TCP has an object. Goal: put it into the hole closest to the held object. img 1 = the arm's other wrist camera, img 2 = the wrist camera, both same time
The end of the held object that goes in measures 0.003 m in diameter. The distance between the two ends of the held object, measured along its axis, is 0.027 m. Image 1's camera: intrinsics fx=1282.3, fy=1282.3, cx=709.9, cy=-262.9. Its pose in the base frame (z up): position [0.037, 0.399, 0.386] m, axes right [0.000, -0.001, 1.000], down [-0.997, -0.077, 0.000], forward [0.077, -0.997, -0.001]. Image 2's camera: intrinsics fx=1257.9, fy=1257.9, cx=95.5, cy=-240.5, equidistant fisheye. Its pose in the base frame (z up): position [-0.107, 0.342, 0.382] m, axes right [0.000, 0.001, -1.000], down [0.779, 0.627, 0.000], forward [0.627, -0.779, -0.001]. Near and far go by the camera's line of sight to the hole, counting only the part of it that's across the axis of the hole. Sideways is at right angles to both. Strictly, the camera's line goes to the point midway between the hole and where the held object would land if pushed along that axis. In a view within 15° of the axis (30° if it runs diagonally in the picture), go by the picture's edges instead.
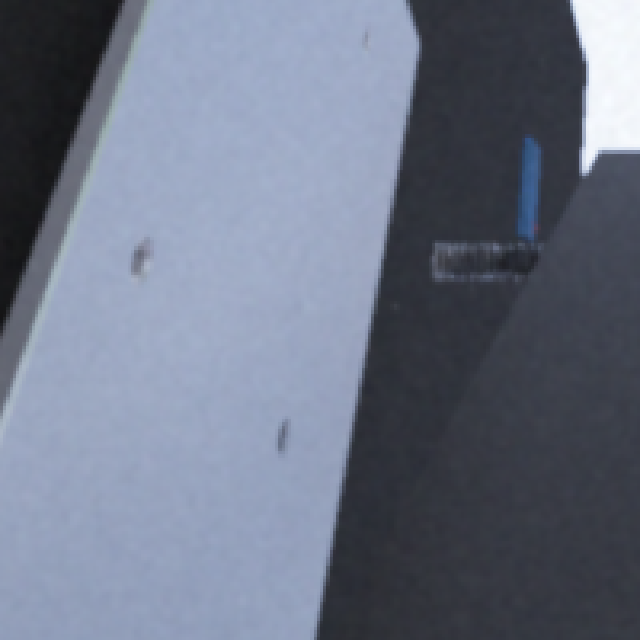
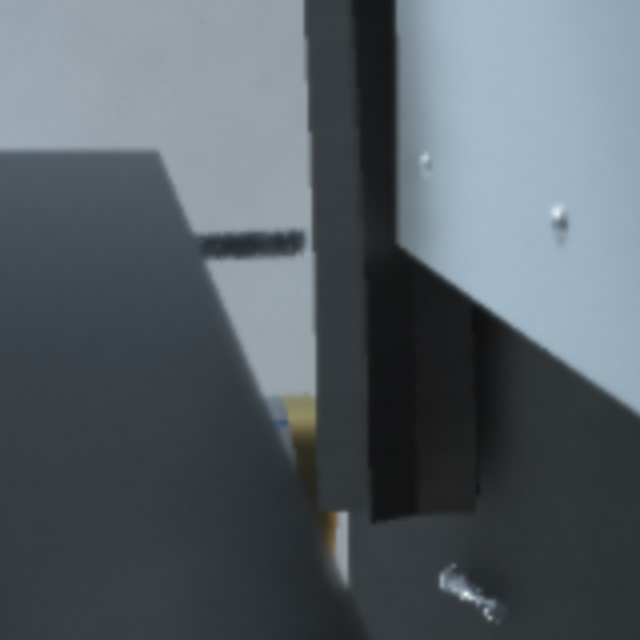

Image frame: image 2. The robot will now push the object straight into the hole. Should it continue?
Yes. It's lined up and straight, so guide it straight in.
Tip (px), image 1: (436, 261)
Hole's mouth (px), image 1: (142, 261)
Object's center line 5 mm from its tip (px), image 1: (493, 261)
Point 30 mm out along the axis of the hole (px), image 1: (483, 261)
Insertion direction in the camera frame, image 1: [-1.00, 0.00, 0.00]
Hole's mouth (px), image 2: (559, 225)
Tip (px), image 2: (304, 243)
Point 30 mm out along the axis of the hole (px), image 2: (262, 244)
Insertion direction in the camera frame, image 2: [1.00, 0.00, 0.00]
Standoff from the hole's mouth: 25.9 mm
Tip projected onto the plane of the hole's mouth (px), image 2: (560, 225)
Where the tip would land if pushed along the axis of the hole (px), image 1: (141, 261)
